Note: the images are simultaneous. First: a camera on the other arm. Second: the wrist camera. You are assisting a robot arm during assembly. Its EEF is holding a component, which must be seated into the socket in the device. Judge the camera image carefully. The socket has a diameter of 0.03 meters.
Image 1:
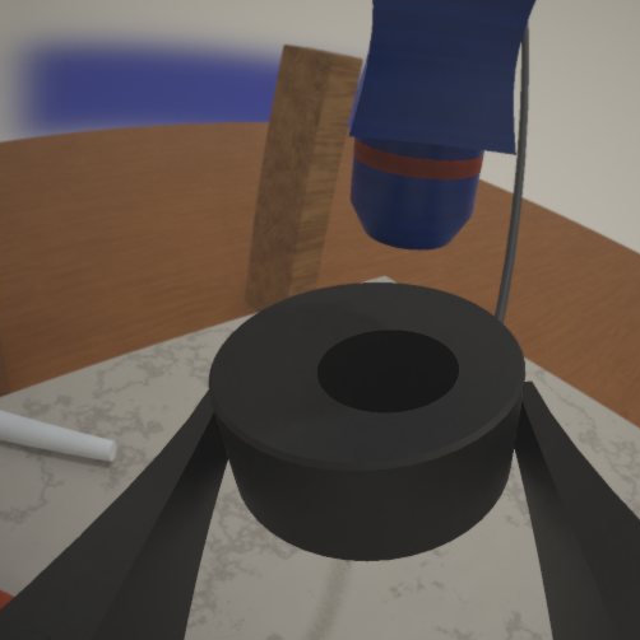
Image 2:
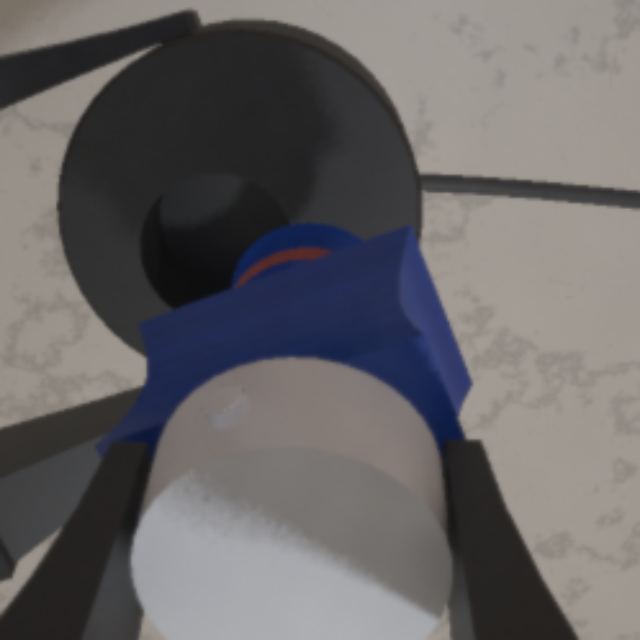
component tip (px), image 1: (408, 229)
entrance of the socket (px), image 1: (388, 366)
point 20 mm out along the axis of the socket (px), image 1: (385, 281)
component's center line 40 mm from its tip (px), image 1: (432, 47)
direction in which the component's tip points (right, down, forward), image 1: [-0.11, 0.79, 0.60]
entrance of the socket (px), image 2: (216, 250)
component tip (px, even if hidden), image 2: (312, 279)
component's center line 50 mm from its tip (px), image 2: (300, 447)
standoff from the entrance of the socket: 24 mm
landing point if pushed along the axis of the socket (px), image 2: (315, 242)
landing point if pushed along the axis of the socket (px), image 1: (409, 322)

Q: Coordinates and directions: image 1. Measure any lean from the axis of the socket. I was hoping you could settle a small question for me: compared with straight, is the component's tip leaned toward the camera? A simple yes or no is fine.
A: No

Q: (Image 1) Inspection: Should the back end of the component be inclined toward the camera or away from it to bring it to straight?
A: The back end should be inclined 3.3° away from the camera.

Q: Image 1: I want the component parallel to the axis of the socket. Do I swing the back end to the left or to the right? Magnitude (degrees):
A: left, 7.4°

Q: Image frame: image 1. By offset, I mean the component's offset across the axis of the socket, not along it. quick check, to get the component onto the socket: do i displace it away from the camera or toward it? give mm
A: toward the camera, 18 mm

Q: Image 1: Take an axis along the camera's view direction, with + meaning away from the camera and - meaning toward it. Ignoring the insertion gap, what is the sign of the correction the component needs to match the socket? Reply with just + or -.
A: -
